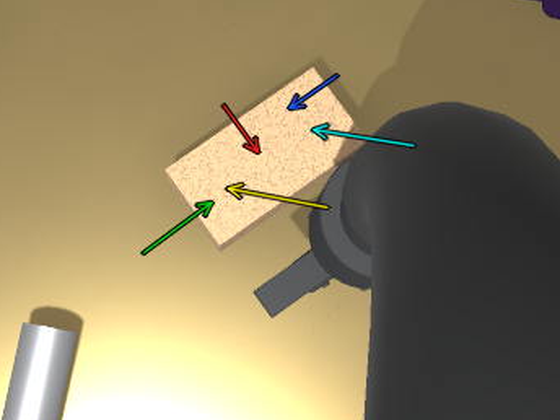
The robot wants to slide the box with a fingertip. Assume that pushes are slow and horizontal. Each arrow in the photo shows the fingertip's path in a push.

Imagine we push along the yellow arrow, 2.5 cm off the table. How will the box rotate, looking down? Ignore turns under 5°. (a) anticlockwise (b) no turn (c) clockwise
c

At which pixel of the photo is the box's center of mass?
(265, 161)

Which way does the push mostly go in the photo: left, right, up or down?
left

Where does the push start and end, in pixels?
From (327, 207) to (228, 188)
